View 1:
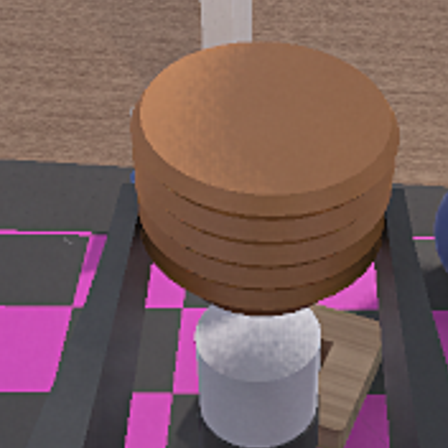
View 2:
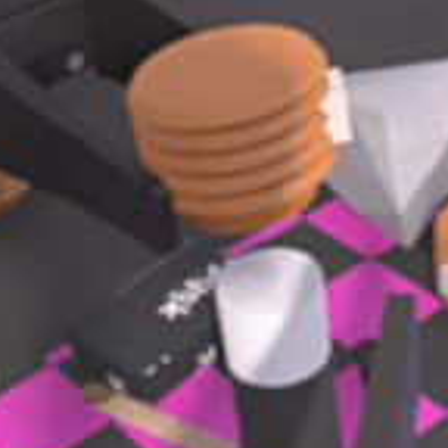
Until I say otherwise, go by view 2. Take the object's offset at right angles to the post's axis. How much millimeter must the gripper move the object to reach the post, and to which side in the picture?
1.9 mm to the right
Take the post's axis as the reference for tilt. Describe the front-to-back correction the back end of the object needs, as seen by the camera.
Leaning toward the camera
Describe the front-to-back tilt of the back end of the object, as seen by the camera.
Leaning away from the camera
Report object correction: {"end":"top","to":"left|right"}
{"end":"top","to":"right"}
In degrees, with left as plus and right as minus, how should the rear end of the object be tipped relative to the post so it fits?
-3.6°
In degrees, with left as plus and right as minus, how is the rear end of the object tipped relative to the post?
+3.6°
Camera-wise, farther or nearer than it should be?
Farther
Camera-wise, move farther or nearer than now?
Nearer
